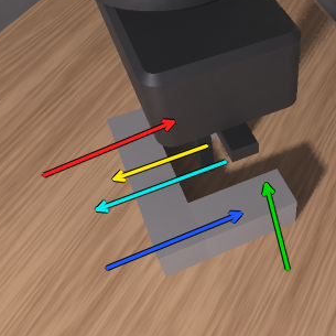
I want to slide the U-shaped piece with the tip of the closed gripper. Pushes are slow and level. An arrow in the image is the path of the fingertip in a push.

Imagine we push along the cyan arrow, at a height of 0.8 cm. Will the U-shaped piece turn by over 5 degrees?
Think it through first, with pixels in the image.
The push goes from (225, 162) to (97, 209).
In the image, it goes mostly left.
The center of mass is at (187, 173).
The push's line passes through the center of mass.
Pushing left, through the center of mass, slides it with almost no turn.
Answer: No.
